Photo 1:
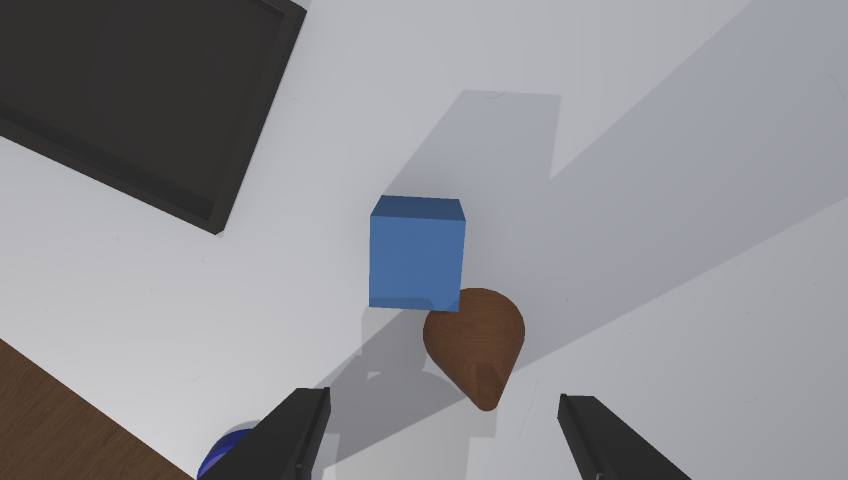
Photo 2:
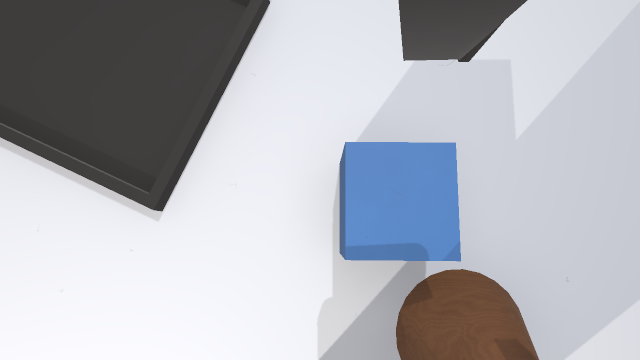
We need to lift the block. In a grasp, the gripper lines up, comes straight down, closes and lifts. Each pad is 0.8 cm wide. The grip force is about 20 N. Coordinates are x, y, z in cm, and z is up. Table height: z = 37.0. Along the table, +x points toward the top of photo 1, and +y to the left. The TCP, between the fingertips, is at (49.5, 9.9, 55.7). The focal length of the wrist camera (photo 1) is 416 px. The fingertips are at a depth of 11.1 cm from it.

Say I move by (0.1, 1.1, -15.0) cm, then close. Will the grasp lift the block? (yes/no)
yes
